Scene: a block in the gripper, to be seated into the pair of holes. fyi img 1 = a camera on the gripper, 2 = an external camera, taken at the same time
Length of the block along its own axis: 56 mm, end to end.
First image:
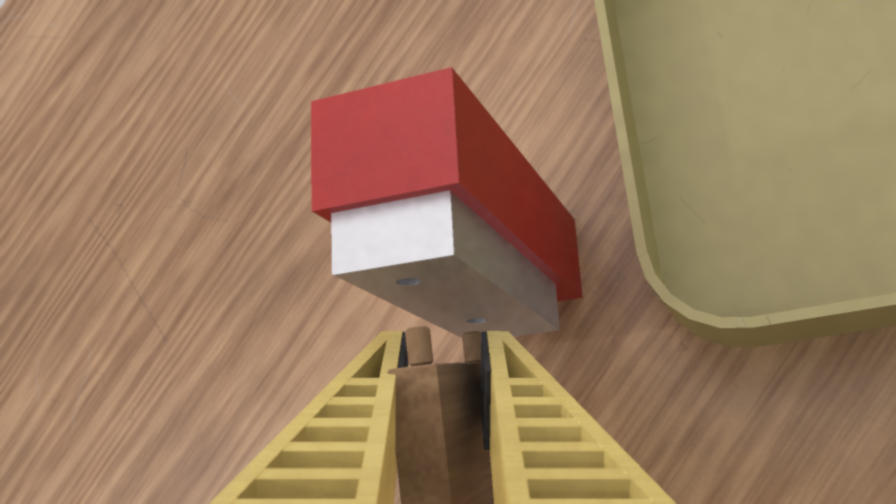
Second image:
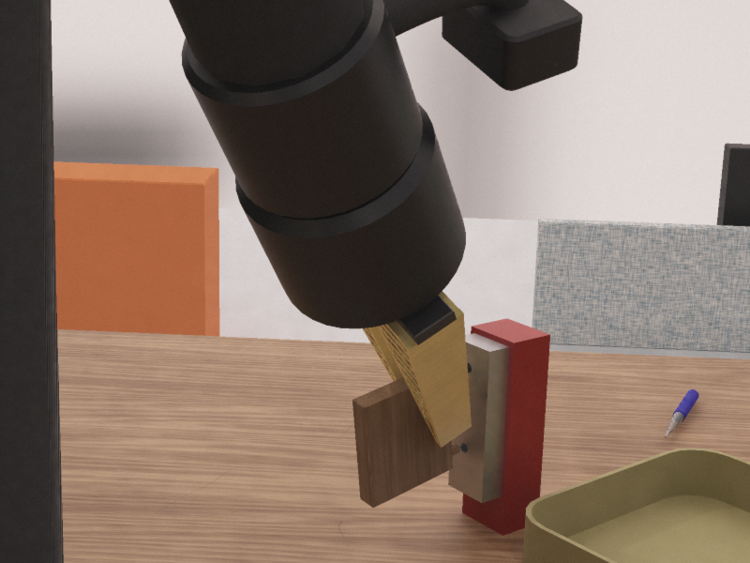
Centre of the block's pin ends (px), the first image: (447, 329)
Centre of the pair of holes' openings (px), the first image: (446, 303)
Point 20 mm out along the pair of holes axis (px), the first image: (450, 394)
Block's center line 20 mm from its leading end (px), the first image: (457, 423)
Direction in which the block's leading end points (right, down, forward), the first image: [-0.11, -0.98, 0.15]
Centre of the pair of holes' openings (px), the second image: (466, 408)
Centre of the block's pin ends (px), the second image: (456, 410)
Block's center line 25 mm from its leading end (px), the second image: (415, 430)
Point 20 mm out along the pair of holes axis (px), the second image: (433, 417)
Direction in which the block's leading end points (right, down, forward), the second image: [0.79, -0.30, 0.53]
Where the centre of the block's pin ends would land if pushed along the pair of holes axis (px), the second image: (465, 408)
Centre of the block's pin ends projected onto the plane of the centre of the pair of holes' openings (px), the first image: (445, 303)

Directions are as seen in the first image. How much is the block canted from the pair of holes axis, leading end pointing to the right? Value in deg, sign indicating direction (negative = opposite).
-4

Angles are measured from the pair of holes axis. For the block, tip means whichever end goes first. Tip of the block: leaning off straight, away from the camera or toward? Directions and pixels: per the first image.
Toward

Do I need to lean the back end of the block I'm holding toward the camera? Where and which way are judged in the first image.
Yes.

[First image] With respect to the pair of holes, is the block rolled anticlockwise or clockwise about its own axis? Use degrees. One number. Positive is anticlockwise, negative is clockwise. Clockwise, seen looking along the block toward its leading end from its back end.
-4

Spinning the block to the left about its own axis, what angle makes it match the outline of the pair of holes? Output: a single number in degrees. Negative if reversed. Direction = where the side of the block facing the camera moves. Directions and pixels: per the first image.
4

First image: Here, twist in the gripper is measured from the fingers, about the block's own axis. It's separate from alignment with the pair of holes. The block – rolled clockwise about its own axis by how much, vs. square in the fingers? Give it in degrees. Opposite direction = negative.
-17
